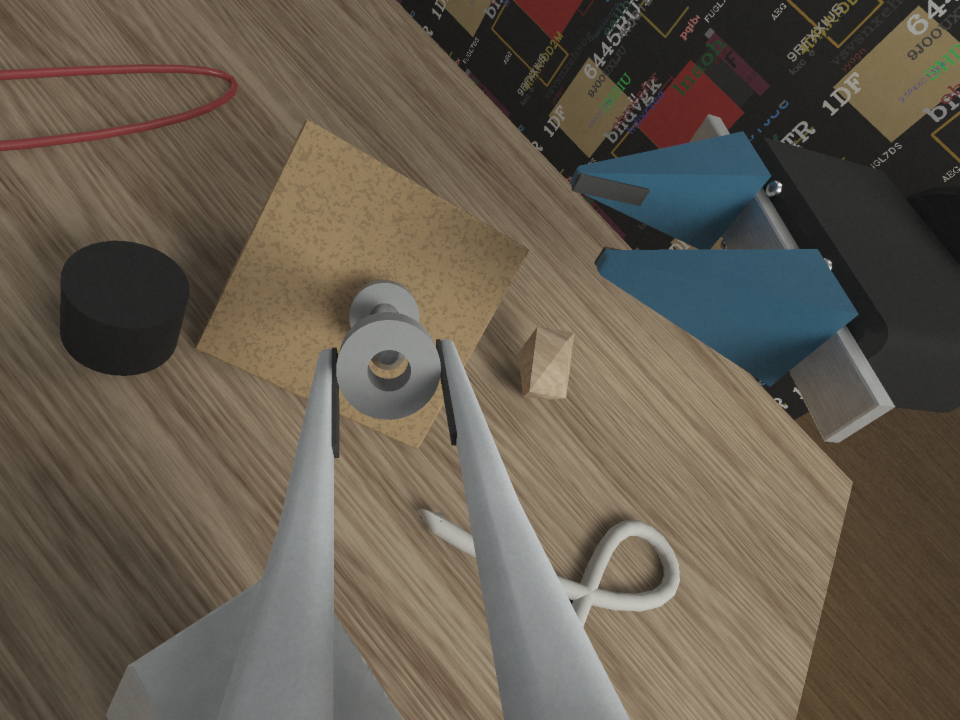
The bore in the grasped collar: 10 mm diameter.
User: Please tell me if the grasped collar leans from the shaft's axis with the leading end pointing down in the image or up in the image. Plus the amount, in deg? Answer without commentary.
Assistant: 0 deg
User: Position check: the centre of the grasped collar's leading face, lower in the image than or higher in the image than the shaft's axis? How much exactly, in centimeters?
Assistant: 0.0 cm
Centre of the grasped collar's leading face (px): [388, 359]
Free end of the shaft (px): [387, 354]
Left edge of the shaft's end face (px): [376, 354]
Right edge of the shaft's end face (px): [398, 353]
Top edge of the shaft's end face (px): [387, 343]
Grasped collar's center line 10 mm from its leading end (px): [389, 370]
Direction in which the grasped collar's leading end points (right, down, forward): [-0.17, -0.25, 0.95]
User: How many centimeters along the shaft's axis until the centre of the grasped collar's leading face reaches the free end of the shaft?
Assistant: Unclear from nearly end-on: roughly 0 to 1.6 cm. A look from the side would help.
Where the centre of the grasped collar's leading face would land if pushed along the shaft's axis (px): [387, 353]
